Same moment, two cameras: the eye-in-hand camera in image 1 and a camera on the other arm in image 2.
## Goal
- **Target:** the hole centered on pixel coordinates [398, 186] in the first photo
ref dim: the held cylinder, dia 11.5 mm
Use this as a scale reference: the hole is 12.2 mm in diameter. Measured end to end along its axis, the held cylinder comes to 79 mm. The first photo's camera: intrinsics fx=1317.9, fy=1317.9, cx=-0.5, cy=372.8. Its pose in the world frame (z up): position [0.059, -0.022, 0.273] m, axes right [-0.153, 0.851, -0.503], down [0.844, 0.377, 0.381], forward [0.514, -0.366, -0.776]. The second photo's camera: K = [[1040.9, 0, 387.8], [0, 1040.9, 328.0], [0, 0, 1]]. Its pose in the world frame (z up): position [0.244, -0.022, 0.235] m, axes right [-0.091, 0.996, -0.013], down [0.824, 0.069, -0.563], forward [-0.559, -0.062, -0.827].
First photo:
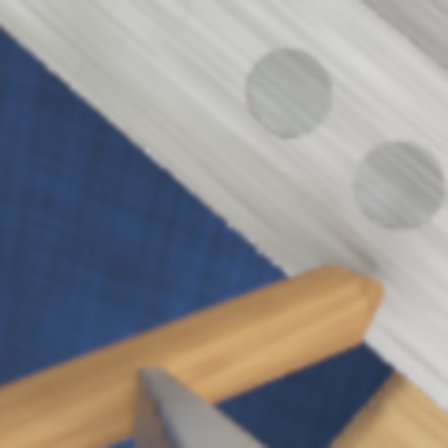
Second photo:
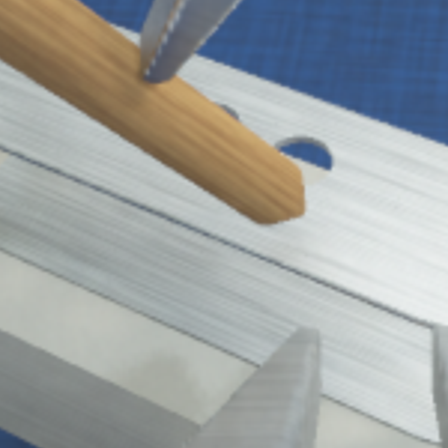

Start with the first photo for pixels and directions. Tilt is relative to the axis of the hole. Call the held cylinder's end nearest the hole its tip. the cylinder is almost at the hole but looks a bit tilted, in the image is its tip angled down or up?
its tip is angled up.
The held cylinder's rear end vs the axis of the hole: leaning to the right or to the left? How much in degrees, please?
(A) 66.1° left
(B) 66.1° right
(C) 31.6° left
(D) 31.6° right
C
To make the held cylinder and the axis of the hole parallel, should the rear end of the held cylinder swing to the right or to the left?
Right
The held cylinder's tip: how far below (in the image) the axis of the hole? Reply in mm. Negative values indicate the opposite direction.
13.8
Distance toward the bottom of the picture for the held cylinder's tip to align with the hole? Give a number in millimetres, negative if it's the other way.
-13.8
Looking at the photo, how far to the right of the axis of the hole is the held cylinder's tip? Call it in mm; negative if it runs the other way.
-0.1
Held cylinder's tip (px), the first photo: (378, 289)
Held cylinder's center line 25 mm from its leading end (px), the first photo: (228, 348)
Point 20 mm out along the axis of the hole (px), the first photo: (354, 230)
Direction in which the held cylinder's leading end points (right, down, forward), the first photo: [0.88, -0.33, 0.35]
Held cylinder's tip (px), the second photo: (299, 210)
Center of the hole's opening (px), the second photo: (298, 161)
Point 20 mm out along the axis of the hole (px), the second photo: (288, 73)
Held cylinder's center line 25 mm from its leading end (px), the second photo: (198, 140)
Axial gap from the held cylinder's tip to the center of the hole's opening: 2.9 mm
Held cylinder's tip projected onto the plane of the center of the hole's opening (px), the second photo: (301, 221)
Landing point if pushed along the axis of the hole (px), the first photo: (384, 282)
